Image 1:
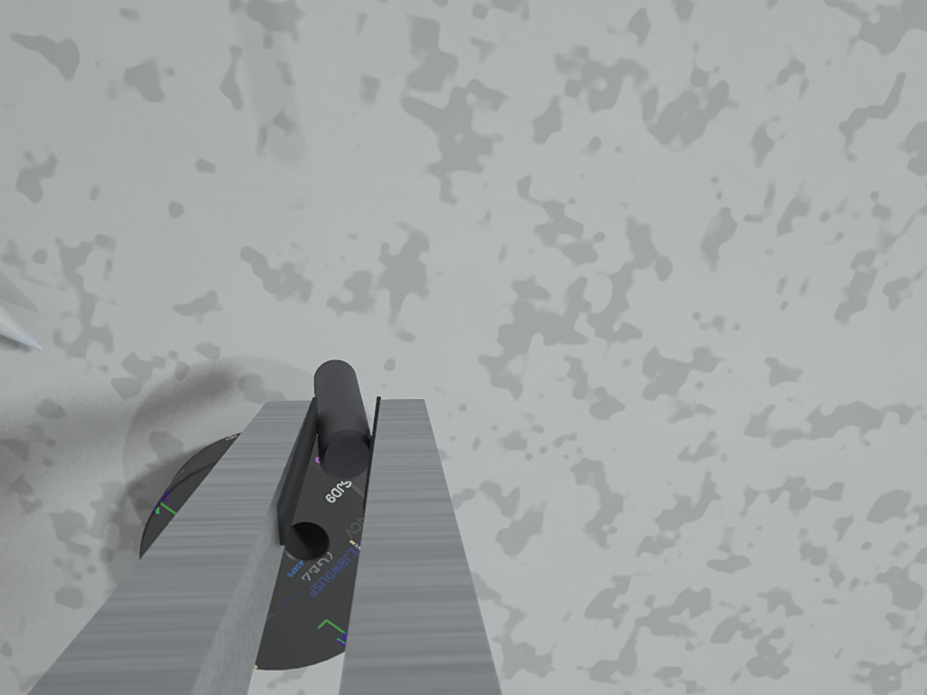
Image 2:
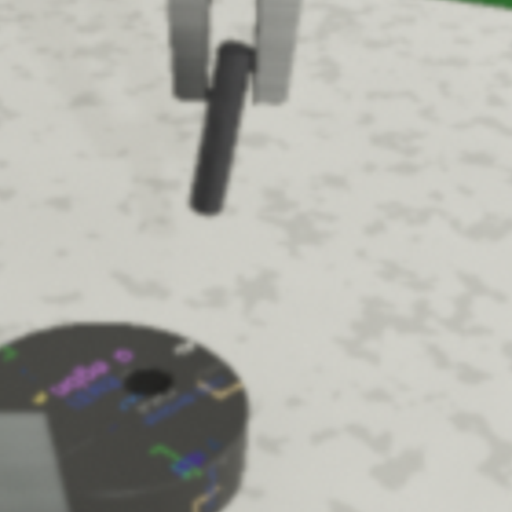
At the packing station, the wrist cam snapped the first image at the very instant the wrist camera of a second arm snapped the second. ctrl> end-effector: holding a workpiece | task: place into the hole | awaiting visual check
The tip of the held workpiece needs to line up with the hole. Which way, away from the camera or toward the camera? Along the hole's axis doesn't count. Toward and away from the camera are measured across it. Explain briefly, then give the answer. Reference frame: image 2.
Image 2: tip at (204, 210), hole at (147, 381)
Image 1: tip at (335, 378), hole at (305, 542)
Let g be the gap along the axis, d the offset away from image 2's camera, and s the offset to the right in image 2
s ≈ 10.2 mm
In image 2 it looks 34.4 mm out along the axis: 0.82 g + 0.57 d - 0.01 s = 34.4
In image 1 it looks -28.1 mm out along the axis: 0.55 g - 0.8 d - 0.23 s = -28.1
Solving: g = 13.3 mm, d = 41.4 mm
So: toward

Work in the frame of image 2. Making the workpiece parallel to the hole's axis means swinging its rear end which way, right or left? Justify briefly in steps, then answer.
Tip at (204, 210)
30 mm back along its center line: (231, 71)
If it were straight, that would be at (209, 73)
The difference has a component of 22.9 px right
At about 5.21 px/mm, that's 22.9 / 5.21 = 4.4 mm
Its rear end leans asin(4.4 / 30) = 8° that way, so its tip points left
So: left

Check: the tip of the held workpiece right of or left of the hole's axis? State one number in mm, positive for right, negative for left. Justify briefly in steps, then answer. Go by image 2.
Tip at (204, 210), hole at (147, 381)
Gap along the axis ≈ 13.2 mm
Pushed straight in, it lands at (202, 266)
Its miss has a component of 52.8 px right
Scale that way ≈ 5.16 px/mm
Offset = 52.8 / 5.16 = 10.2 mm
So: 10.2

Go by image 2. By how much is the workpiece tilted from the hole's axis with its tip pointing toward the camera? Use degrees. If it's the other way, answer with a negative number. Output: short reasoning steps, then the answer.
If it were straight, the workpiece would be seen about 61° from end-on
It's seen about 65° from end-on
Its rear end leans 65 - 61 = 4° away from the camera, so its tip points toward the camera
So: 4
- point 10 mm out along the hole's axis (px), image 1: (298, 570)
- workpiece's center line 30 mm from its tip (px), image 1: (345, 442)
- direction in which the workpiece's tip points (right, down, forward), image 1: [-0.21, -0.26, 0.94]
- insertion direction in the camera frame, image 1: [-0.07, -0.33, 0.94]
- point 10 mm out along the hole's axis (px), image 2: (147, 335)
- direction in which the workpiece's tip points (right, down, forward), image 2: [-0.16, 0.86, 0.49]
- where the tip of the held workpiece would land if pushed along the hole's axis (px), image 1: (341, 354)
